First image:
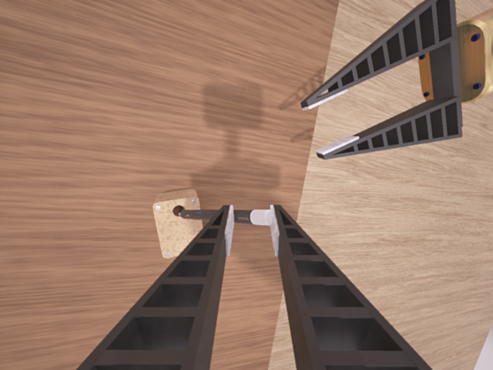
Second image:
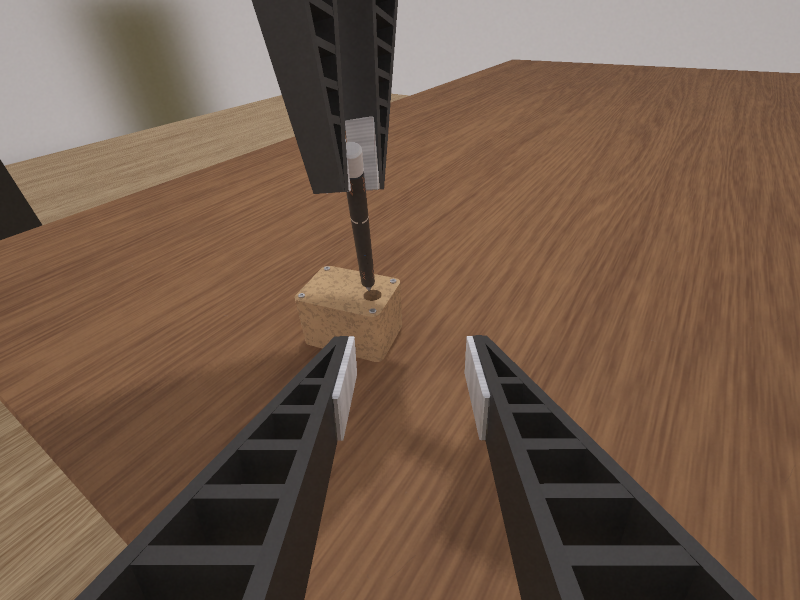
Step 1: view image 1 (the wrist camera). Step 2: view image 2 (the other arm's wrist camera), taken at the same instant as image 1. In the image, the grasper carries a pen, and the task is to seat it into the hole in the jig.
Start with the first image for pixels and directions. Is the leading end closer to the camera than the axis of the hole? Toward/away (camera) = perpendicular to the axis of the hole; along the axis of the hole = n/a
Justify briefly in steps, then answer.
The first image: leading end at (178, 214), hole at (179, 210)
The second image: leading end at (369, 290), hole at (372, 295)
Let g be the gap along the axis, d the offset away from the first image's camera, and s the offset to the right in the first image
s ≈ -0.2 mm
In the first image it looks 3.4 mm out along the axis: 0.31 g + 0.95 d = 3.4
In the second image it looks 3.3 mm out along the axis: 0.8 g + 0.36 d - 0.47 s = 3.3
Solving: g = 2.8 mm, d = 2.7 mm
Final answer: No
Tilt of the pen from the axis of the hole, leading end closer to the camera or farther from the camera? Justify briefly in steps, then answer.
Leading end at (178, 214)
50 mm back along its center line: (199, 214)
If it were straight, that would be at (178, 232)
The difference has a component of 14.2 px closer to the camera
At about 1.03 px/mm, that's 14.2 / 1.03 = 13.8 mm
Its tail end leans asin(13.8 / 50) = 16° that way, so its leading end points farther from the camera
Final answer: Farther
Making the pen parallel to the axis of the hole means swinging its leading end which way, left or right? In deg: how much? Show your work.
Leading end at (178, 214)
50 mm back along its center line: (199, 214)
If it were straight, that would be at (178, 232)
The difference has a component of 21.4 px right
At about 1.13 px/mm, that's 21.4 / 1.13 = 18.9 mm
Its tail end leans asin(18.9 / 50) = 22° that way, so its leading end points left
Final answer: 22° right
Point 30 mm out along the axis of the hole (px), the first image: (178, 220)
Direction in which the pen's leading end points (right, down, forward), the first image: [-0.67, 0.08, 0.74]
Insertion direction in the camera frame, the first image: [-0.32, -0.21, 0.92]
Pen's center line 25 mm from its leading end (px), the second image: (367, 274)
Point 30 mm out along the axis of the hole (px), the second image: (369, 260)
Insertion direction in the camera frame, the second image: [0.03, 0.79, 0.61]
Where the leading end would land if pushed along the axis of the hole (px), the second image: (369, 294)
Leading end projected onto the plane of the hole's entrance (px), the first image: (178, 213)
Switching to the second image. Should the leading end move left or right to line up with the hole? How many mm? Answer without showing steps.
2.0 mm right
